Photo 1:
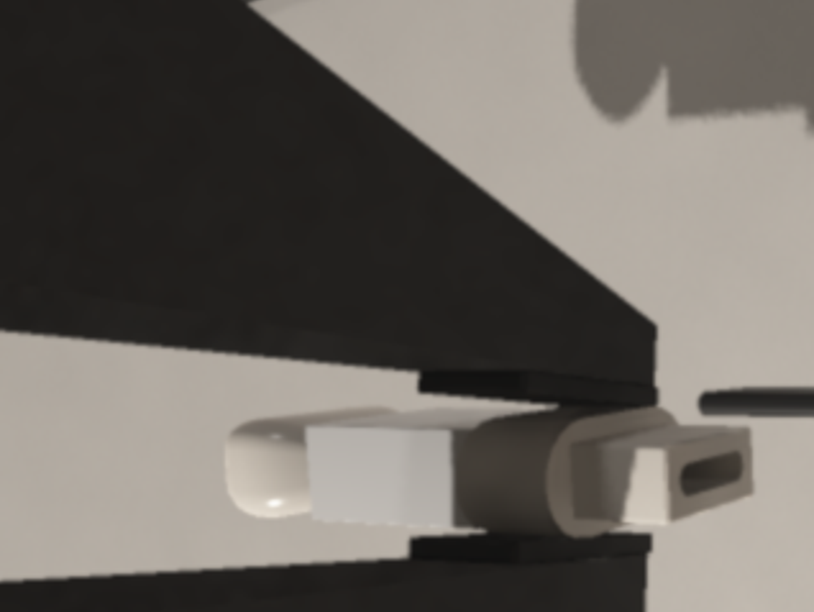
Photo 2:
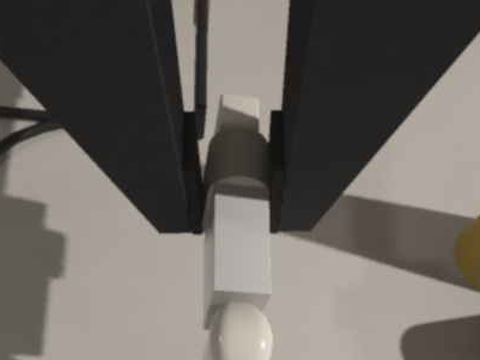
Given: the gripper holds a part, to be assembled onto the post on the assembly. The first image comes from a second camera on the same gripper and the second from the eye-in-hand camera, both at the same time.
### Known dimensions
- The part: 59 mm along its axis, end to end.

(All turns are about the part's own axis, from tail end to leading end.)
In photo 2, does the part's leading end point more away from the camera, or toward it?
away

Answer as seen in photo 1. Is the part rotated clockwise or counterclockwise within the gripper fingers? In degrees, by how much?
counterclockwise, 9°

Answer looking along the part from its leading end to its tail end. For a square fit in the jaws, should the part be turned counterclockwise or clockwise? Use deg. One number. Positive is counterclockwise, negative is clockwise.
-9

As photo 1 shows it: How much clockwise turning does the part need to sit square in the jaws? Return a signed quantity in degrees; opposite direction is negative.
9
